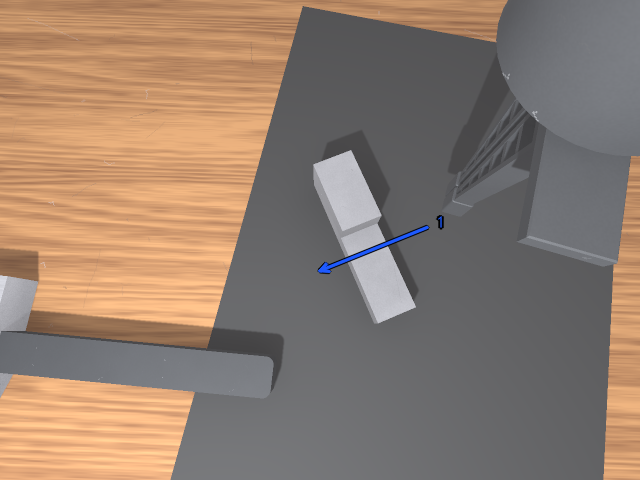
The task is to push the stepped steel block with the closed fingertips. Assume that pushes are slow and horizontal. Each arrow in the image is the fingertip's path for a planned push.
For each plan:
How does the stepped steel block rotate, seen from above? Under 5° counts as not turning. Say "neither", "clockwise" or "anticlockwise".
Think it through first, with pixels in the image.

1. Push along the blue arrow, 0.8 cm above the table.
Center of mass: (356, 226)
Path: (427, 227) to (320, 270)
Looking along the push, its line passes 1.8 cm left of the center of mass.
Pushing on the left turns it clockwise.
Answer: clockwise
